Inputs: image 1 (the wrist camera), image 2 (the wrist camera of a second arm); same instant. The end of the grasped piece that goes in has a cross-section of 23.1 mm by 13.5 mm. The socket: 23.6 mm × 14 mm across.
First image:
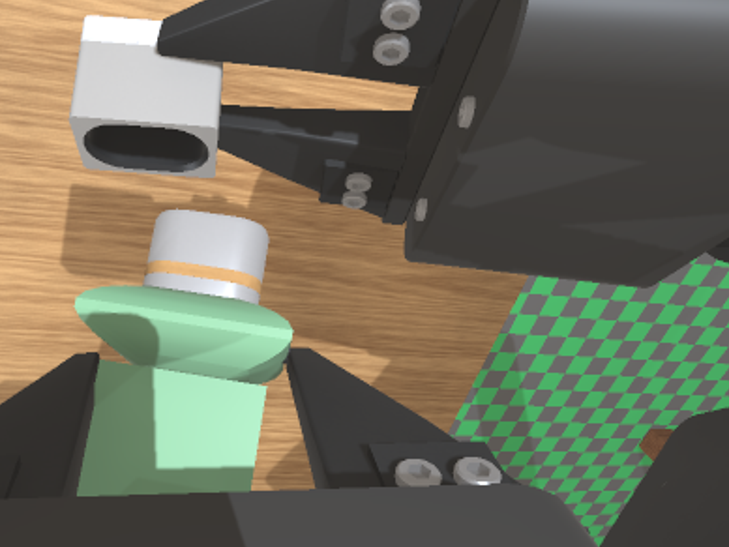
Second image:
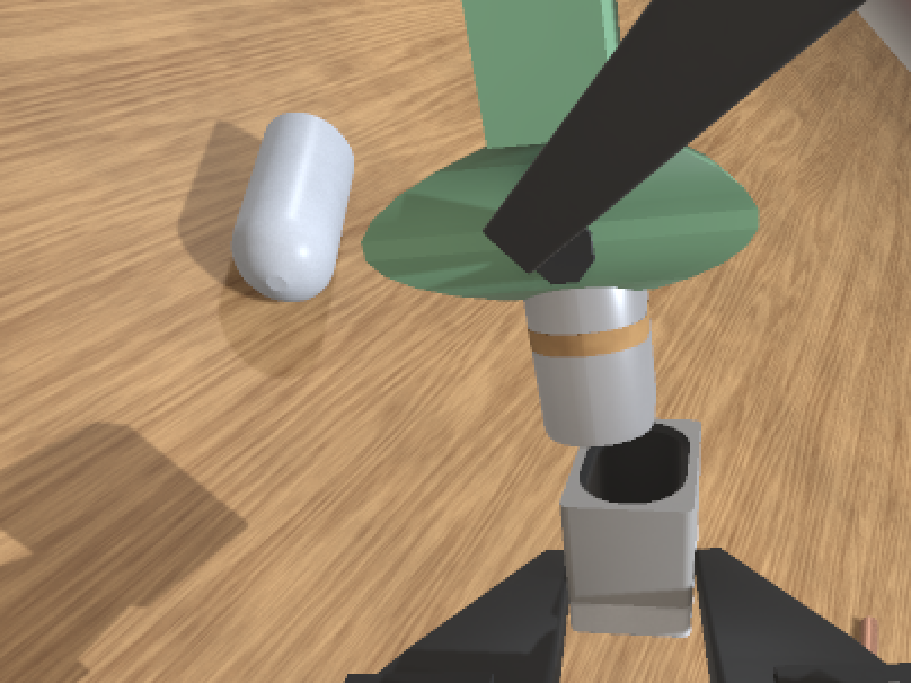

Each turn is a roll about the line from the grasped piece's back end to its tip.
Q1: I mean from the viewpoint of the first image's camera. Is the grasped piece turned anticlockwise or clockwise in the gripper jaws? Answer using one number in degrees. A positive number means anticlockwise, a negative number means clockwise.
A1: 5.3
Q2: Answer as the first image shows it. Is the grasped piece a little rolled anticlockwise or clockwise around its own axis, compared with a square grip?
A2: anticlockwise
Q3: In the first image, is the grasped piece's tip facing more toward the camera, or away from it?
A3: away
